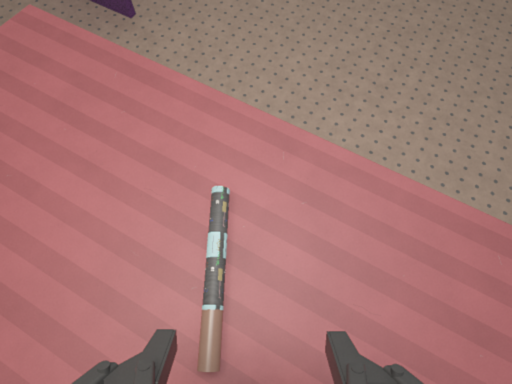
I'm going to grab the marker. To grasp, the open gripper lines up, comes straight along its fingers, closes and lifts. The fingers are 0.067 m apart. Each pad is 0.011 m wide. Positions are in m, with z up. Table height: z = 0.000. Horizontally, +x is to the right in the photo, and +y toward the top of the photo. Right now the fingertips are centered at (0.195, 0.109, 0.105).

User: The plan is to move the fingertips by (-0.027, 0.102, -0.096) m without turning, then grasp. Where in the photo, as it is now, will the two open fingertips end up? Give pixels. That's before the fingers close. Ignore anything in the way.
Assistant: (181, 207) and (259, 208)

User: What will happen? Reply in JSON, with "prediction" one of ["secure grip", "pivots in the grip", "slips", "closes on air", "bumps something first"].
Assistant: {"prediction": "secure grip"}

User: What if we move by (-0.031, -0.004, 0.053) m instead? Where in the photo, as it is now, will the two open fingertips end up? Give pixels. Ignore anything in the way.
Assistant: (33, 354) and (261, 357)

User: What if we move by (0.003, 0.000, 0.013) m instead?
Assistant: (177, 339) and (339, 341)
